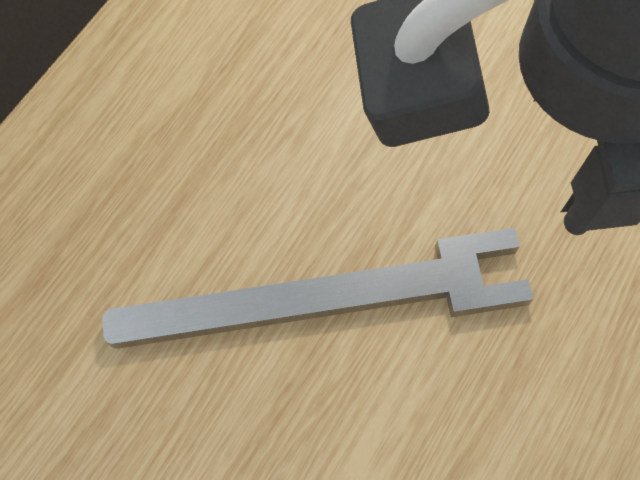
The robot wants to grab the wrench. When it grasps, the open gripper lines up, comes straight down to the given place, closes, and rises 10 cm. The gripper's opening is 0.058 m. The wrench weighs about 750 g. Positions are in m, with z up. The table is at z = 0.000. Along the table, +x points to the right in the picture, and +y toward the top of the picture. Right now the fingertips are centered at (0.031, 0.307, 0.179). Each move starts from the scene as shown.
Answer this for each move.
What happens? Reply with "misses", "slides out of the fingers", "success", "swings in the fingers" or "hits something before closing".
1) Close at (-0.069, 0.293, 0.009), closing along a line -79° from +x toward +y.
success
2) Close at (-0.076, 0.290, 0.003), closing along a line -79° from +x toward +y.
success
